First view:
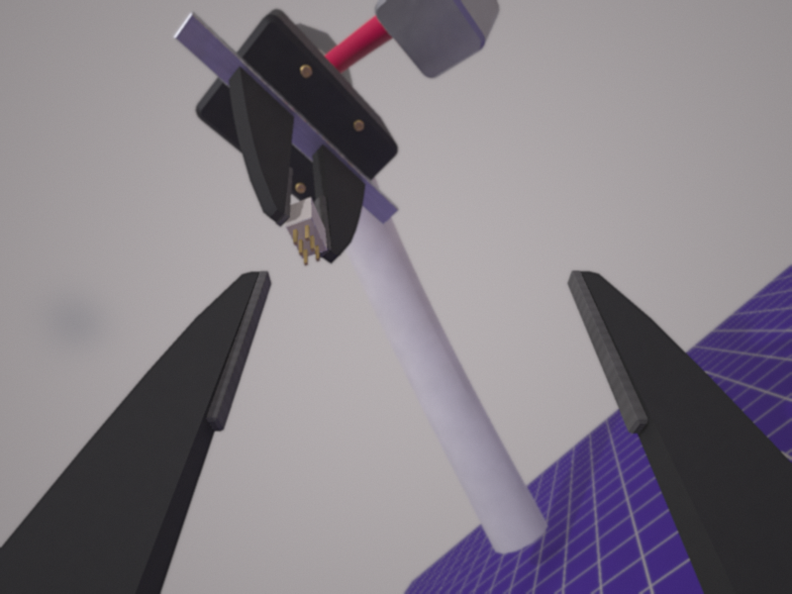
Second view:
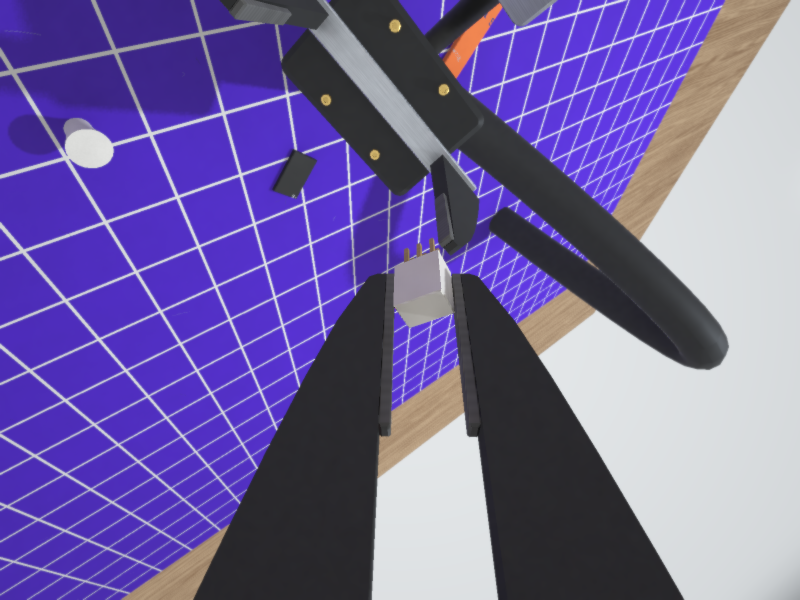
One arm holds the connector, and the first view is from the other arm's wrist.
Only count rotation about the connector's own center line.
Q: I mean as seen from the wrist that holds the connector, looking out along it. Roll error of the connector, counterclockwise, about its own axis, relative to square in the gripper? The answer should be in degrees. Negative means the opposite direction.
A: 26
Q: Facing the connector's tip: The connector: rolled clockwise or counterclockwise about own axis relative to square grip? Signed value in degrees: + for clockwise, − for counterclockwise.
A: 26
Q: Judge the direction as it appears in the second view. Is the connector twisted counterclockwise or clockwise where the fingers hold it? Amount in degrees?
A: 26° counterclockwise
